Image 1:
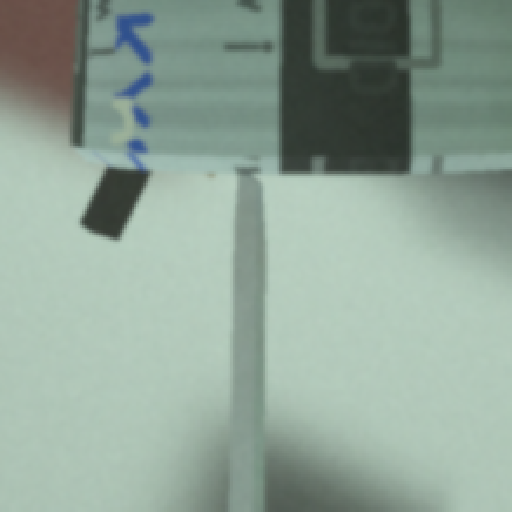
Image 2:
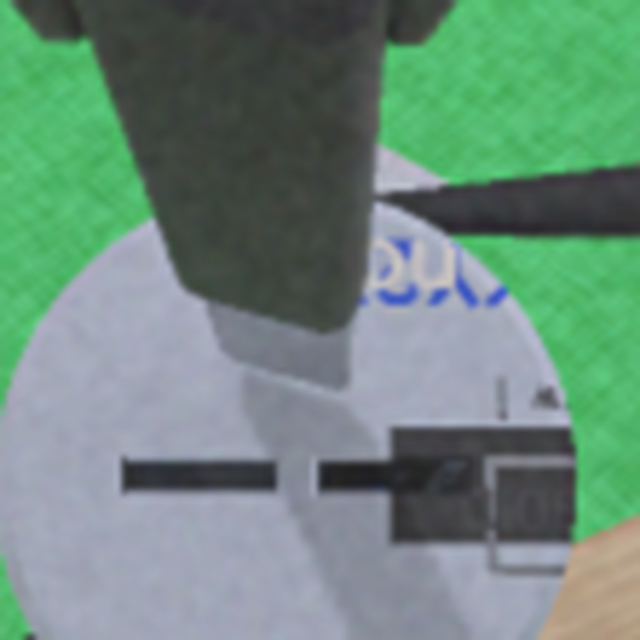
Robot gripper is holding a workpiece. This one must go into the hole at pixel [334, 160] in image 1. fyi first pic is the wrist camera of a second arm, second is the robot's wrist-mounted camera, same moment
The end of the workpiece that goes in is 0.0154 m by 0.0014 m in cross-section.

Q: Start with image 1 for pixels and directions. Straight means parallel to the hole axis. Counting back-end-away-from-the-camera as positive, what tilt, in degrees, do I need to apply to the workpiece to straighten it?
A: -2 degrees
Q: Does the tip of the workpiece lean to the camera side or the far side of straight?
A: It leans to the camera side, by 2°.
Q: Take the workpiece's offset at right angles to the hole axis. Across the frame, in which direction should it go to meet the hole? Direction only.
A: right
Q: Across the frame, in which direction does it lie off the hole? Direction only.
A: left
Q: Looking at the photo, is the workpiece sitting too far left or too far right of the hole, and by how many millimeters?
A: Too far left, 11.2 mm
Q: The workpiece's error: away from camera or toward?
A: Away from the camera.
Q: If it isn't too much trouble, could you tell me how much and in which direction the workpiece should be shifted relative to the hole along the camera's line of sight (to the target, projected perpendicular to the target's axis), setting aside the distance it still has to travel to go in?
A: 12.9 mm toward the camera
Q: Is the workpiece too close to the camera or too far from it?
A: Too far
